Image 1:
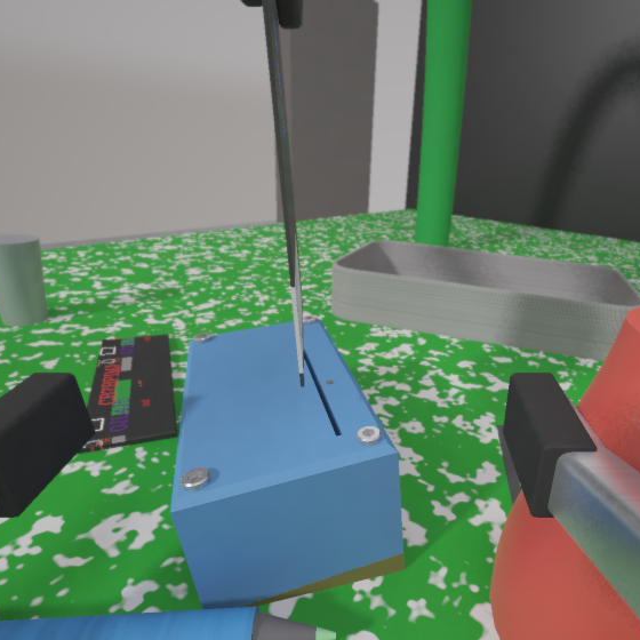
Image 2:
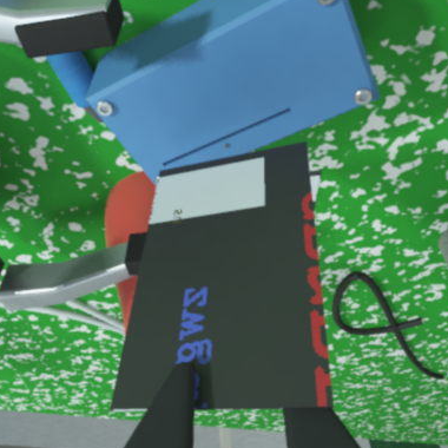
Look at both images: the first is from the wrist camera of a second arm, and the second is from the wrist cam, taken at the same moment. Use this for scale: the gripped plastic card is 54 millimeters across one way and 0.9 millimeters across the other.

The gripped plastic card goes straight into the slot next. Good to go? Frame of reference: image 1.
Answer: No. Swing the gripped plastic card's tail end 3 degrees left and 6 degrees away from the camera, pivoting on its tip. Twist it 10 degrees counterclockwise, as seen from its tail end. Move the gripped plastic card 2.6 mm right and 2.9 mm towards the camera. Then guide it straight in.

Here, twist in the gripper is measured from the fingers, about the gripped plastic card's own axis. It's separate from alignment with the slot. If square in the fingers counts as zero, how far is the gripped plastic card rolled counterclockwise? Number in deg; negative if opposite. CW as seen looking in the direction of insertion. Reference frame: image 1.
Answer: 15
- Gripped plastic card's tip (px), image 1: (301, 334)
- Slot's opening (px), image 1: (318, 385)
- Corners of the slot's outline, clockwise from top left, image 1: (300, 350), (305, 349), (341, 433), (335, 434)
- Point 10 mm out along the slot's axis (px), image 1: (313, 355)
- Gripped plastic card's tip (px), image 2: (229, 157)
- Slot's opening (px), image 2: (223, 138)
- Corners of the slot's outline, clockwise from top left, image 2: (163, 162), (287, 108), (289, 112), (165, 165)
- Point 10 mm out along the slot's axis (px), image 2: (223, 154)
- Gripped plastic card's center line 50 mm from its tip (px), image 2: (221, 276)
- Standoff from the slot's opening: 15.9 mm
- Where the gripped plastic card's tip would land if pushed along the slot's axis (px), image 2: (228, 131)
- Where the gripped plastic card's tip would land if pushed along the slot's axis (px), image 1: (308, 381)
